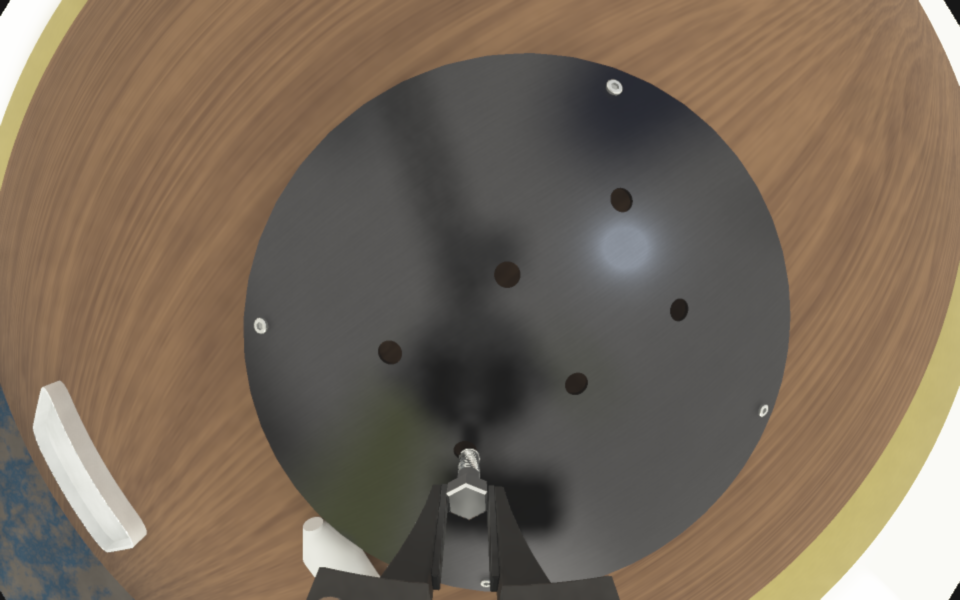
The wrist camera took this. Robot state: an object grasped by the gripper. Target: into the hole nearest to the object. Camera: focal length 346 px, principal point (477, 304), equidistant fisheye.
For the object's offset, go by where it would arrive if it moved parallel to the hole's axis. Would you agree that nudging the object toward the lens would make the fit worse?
No
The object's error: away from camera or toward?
Away from the camera.
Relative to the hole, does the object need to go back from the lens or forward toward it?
Forward toward the lens, 0.9 mm.
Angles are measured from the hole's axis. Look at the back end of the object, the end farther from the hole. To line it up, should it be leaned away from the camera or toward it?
Away
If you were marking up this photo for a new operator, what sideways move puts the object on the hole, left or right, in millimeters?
Left, 1.4 mm
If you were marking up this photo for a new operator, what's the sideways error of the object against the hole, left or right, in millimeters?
Right, 1.4 mm
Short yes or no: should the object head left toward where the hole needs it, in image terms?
Yes
